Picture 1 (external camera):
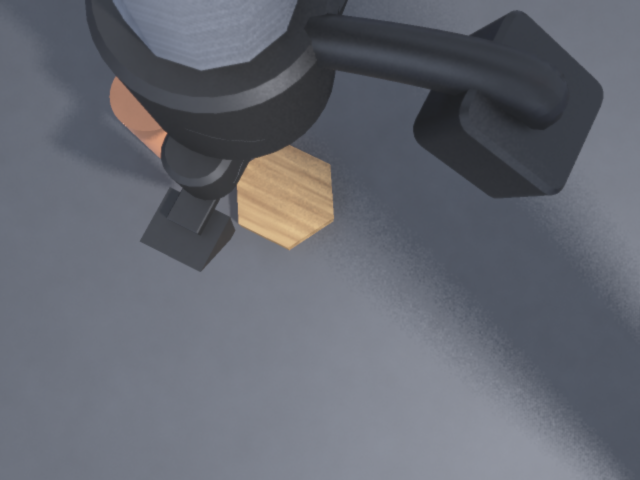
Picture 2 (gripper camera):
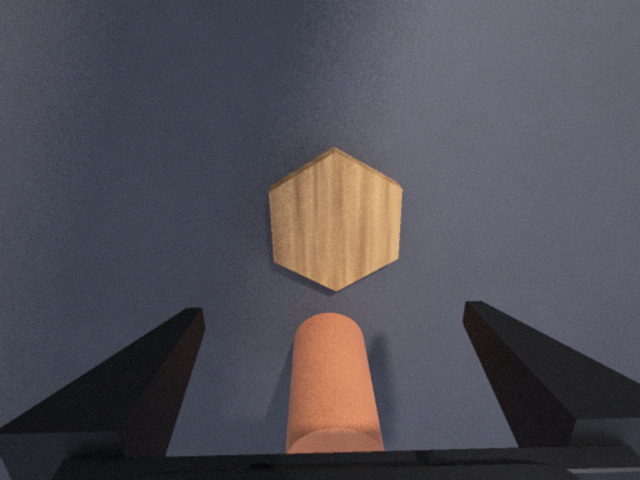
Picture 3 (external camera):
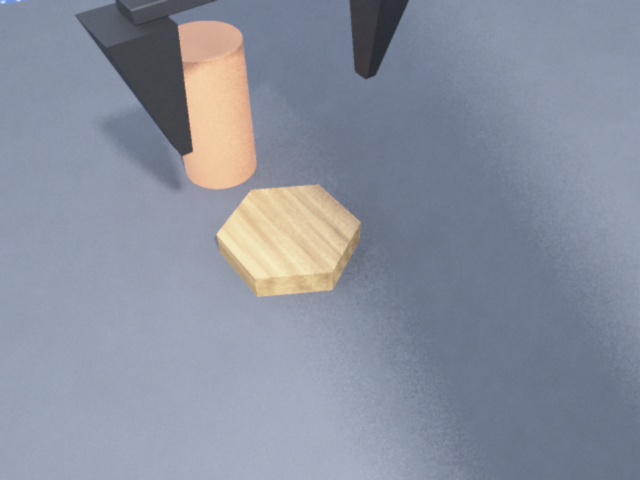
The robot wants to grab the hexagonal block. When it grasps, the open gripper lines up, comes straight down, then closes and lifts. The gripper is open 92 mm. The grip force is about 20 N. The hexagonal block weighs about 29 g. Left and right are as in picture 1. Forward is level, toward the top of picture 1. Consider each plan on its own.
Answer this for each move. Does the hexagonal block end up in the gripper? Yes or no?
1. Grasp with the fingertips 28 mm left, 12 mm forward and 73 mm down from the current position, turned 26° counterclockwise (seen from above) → No
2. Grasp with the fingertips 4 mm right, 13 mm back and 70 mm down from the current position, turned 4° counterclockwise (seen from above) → Yes
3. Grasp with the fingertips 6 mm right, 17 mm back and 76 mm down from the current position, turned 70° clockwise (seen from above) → Yes
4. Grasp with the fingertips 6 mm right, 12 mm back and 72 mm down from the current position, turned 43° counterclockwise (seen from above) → Yes
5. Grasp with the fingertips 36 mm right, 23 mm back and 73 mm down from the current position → No
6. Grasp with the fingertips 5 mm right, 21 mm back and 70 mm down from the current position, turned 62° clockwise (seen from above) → Yes
